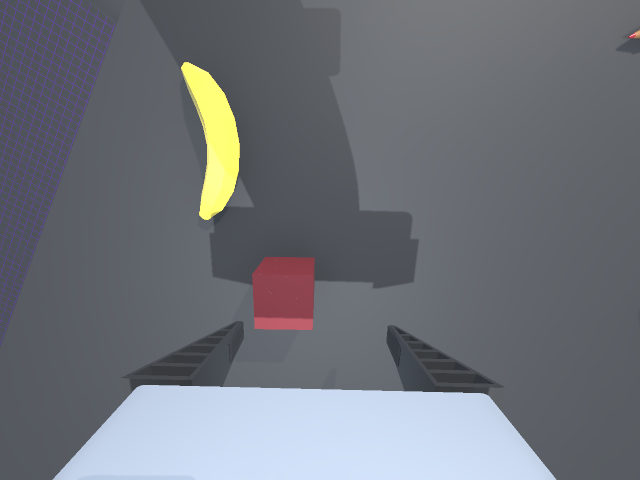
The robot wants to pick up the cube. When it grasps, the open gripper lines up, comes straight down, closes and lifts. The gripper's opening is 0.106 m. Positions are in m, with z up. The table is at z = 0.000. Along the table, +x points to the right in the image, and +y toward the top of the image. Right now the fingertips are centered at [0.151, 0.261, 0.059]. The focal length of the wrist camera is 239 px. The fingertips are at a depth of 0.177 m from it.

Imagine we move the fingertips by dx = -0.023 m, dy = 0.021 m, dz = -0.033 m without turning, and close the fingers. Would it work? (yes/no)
yes

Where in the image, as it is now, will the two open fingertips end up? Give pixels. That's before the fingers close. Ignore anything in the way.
[227, 285] and [351, 288]

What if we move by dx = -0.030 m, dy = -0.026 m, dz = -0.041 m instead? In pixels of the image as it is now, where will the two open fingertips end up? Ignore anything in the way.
[226, 329] and [340, 332]

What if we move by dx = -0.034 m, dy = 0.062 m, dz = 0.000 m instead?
[188, 248] and [343, 253]
